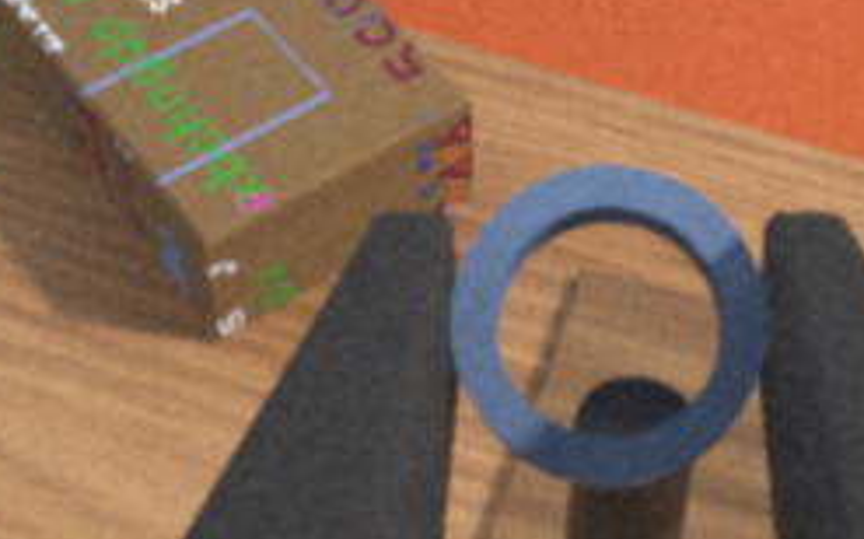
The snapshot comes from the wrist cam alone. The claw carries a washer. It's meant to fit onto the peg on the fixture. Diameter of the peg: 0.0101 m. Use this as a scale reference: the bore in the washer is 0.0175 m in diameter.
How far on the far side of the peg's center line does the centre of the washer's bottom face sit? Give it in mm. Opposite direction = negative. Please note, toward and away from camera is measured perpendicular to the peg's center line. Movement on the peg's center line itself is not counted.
5.0
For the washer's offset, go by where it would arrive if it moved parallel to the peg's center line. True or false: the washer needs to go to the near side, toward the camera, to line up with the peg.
True
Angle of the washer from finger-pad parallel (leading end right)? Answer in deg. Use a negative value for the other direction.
0
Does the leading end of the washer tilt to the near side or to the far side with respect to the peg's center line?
far side
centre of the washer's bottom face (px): x=608, y=331
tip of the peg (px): x=636, y=428
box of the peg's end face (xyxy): [573, 375, 698, 484]
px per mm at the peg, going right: 12.6
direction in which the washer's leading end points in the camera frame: [0.02, 0.31, 0.95]
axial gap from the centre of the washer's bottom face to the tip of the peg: 5.5 mm
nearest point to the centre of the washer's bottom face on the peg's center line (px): x=640, y=389
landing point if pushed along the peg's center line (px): x=605, y=371
